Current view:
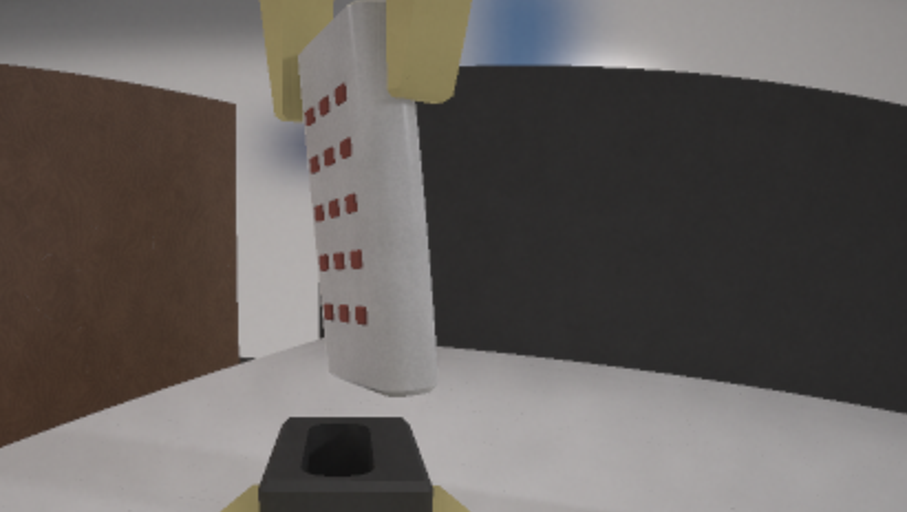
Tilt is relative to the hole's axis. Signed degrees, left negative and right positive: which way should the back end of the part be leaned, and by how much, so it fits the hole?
+5.6°
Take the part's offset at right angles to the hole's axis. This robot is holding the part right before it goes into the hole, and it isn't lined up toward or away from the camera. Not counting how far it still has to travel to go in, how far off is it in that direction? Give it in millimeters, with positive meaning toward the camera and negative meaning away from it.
-11.8 mm
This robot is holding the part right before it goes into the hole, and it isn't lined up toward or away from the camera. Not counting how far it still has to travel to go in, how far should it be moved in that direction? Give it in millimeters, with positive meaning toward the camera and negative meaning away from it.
+11.8 mm
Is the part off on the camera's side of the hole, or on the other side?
the other side
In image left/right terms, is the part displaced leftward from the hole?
No
